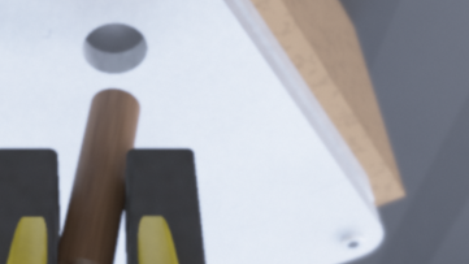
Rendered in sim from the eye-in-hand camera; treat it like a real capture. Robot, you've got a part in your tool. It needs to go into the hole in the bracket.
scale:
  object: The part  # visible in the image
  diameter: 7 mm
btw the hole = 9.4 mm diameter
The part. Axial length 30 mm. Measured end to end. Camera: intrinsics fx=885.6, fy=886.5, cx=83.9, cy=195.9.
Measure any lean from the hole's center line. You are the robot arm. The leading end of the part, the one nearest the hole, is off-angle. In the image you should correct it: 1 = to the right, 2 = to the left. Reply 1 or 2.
2
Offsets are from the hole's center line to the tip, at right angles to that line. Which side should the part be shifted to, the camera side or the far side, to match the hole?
The camera side, 1.8 mm.
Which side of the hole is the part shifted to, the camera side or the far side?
The far side, 1.8 mm.
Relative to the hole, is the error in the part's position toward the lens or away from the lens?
Away from the lens
